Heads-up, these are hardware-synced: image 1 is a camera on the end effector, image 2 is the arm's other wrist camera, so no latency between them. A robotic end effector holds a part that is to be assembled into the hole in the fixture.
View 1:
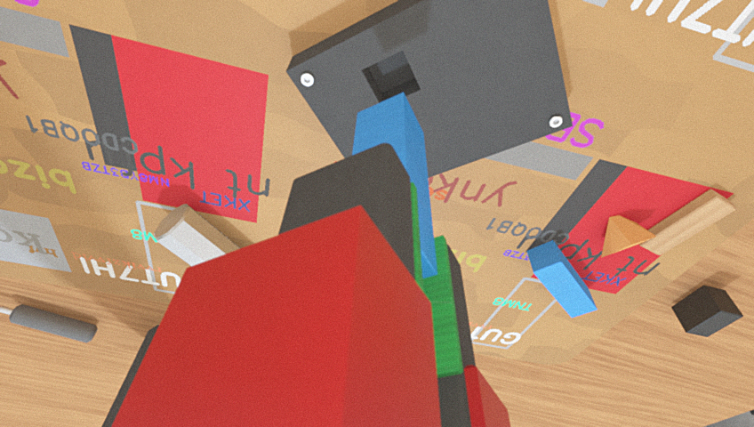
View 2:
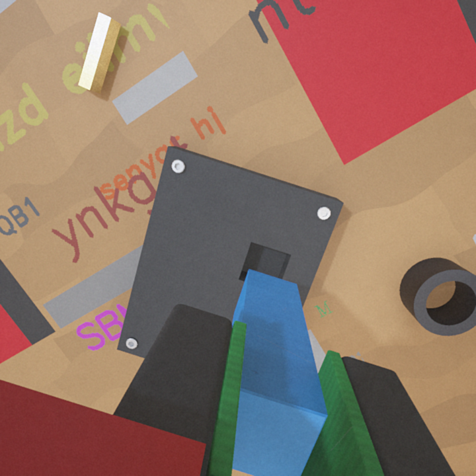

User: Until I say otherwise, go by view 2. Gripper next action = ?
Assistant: It's lined up and straight, so guide it straight in.
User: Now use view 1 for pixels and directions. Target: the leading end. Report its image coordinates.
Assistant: (391, 122)
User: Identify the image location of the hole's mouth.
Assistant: (391, 80)
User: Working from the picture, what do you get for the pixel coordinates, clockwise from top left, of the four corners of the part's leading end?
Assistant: (357, 112), (403, 91), (423, 132), (380, 149)
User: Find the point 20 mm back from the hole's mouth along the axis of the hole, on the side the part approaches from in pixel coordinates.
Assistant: (391, 109)
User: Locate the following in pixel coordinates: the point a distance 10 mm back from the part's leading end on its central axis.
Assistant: (390, 141)
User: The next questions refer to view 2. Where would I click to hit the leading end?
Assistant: (265, 298)
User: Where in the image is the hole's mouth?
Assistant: (264, 267)
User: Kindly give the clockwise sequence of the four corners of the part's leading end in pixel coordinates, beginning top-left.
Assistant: (248, 268), (296, 283), (280, 326), (234, 312)
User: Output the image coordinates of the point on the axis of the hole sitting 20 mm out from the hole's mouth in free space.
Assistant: (264, 287)
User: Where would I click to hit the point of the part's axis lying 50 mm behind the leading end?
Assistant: (265, 422)
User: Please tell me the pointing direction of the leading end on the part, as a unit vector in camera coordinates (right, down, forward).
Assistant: [0.07, -0.24, 0.97]
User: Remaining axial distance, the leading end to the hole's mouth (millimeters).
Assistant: 28 mm
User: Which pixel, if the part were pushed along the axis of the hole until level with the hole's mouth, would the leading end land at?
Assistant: (264, 267)
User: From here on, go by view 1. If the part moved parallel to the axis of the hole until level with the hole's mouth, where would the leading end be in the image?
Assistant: (391, 79)
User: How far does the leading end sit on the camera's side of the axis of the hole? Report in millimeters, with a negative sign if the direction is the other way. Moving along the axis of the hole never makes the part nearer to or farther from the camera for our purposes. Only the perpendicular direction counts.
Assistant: 0
